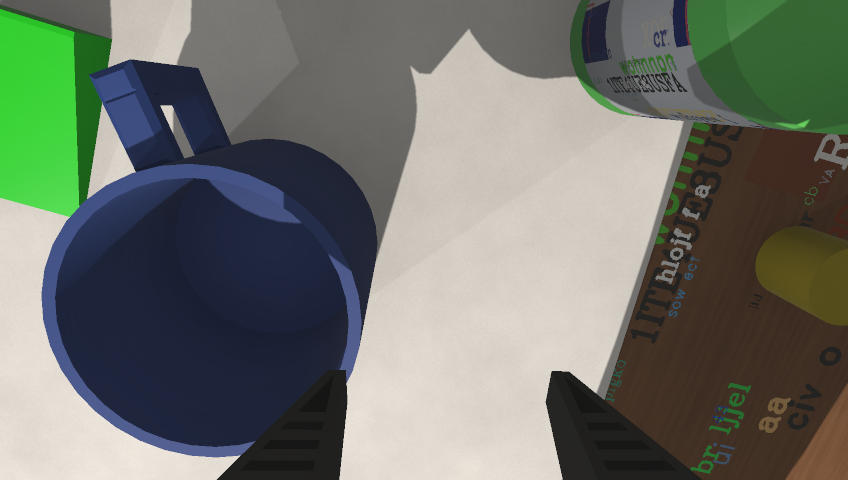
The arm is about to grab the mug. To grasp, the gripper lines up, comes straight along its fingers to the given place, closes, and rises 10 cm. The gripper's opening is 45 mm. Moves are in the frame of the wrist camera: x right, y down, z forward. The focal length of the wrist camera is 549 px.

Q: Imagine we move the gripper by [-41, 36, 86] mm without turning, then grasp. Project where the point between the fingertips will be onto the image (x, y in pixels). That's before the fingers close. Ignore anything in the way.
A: [329, 419]

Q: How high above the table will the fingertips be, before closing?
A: 36 mm

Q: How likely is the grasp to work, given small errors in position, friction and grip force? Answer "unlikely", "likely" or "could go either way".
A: unlikely

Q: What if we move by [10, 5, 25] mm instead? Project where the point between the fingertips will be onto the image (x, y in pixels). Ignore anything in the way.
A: [481, 378]

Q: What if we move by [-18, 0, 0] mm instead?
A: [366, 386]

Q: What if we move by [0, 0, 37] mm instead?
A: [442, 352]

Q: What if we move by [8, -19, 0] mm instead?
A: [483, 302]

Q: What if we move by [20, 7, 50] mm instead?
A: [503, 366]

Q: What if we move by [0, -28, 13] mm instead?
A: [445, 260]

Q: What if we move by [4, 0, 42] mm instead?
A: [454, 348]
